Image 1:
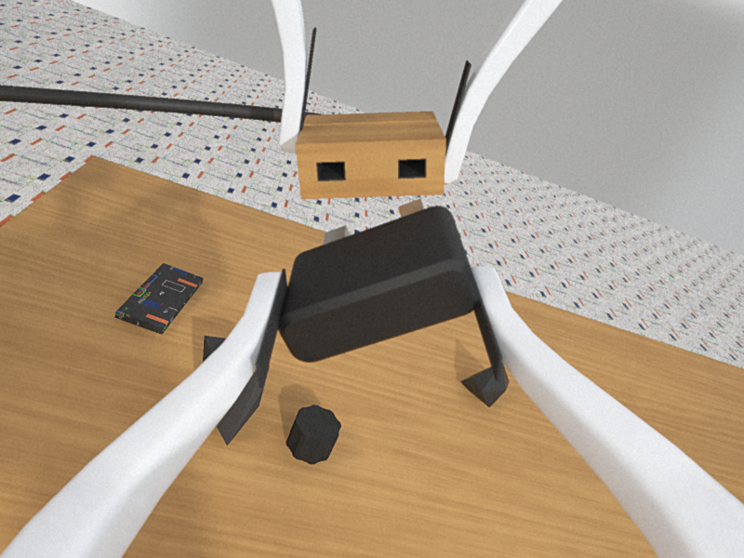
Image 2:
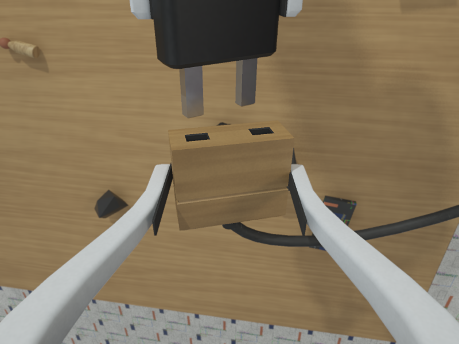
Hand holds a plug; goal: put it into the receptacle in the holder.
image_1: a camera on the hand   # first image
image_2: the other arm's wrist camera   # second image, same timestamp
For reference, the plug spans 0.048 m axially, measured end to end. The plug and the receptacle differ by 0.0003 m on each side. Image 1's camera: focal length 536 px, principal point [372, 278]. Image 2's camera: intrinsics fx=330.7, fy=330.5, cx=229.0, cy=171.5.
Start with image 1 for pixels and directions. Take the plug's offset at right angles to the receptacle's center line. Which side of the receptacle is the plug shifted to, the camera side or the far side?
The far side, 13.5 mm.
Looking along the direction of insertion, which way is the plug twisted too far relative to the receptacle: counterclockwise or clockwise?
counterclockwise
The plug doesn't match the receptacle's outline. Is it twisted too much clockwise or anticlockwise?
anticlockwise
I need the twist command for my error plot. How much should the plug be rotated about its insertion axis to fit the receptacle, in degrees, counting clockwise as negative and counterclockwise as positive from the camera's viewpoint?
-19°
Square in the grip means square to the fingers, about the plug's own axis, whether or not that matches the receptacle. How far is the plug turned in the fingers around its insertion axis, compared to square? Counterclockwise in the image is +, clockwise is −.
19°
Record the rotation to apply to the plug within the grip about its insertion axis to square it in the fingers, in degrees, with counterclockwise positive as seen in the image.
-19°
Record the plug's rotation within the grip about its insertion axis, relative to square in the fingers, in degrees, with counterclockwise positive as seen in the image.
+19°
